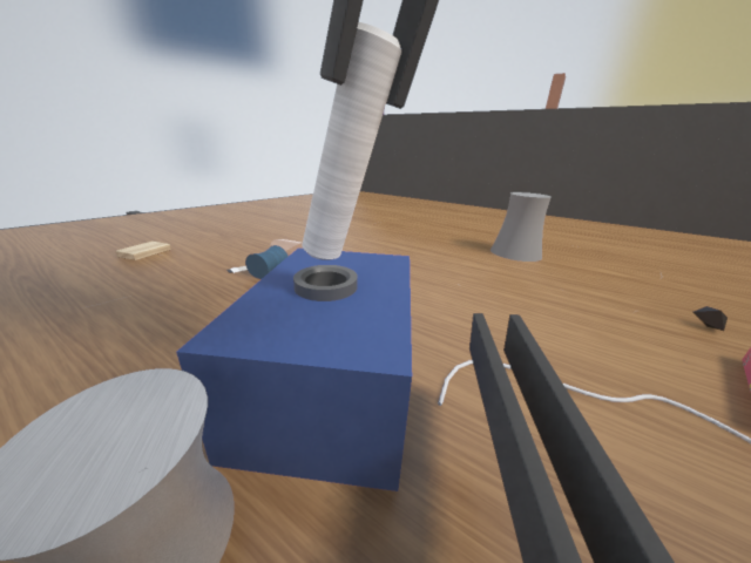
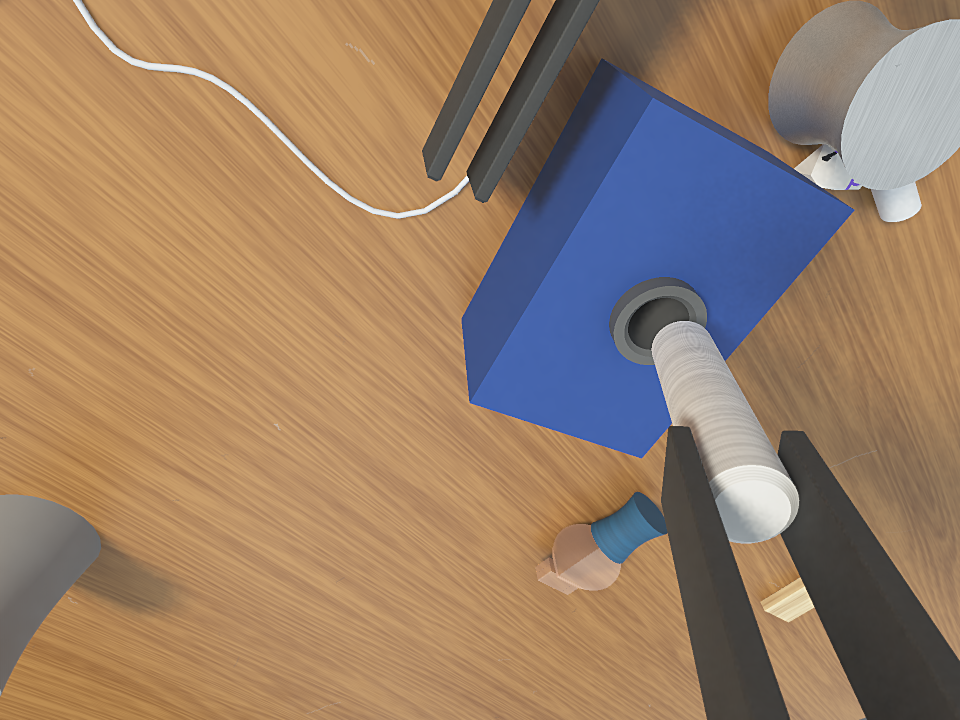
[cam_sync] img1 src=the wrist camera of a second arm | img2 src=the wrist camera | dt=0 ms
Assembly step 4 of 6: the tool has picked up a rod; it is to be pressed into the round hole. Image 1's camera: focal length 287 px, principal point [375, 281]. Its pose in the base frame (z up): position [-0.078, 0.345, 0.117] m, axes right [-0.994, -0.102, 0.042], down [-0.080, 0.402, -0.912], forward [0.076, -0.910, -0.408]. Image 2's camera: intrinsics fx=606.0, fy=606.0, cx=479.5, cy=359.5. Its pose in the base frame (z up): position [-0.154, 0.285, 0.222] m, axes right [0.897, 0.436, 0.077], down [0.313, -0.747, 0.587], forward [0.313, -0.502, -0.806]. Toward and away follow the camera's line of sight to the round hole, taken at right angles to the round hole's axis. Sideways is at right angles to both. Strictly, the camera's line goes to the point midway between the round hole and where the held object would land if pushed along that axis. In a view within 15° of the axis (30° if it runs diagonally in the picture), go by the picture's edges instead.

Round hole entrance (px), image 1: [325, 276]
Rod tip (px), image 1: [320, 252]
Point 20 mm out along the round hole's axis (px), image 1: [324, 235]
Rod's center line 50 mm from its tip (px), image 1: [350, 137]
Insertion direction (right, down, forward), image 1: [-0.04, 0.91, 0.41]
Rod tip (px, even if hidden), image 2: [680, 346]
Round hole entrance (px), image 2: [660, 327]
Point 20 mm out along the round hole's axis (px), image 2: [681, 364]
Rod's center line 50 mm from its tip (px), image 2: [715, 427]
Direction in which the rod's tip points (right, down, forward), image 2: [0.14, -0.40, 0.91]
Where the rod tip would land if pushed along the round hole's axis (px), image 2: [667, 324]
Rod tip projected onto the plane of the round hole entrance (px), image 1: [321, 277]
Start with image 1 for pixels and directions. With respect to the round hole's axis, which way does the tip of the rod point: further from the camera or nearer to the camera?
Further
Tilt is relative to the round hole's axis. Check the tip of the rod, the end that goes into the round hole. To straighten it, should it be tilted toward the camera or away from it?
Toward the camera
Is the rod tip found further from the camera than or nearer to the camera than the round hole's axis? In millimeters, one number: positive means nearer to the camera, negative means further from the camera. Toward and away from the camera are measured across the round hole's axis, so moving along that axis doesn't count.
1.5
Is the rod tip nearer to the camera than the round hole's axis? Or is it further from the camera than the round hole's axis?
Nearer
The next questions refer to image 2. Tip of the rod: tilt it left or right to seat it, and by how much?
Left by 3°
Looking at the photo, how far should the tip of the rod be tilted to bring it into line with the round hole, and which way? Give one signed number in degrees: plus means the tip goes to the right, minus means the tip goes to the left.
-3°
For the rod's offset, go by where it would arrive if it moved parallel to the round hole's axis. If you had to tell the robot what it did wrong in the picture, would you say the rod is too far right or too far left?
I'd say it's too far right.
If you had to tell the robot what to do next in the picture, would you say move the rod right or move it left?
I'd say move it left.
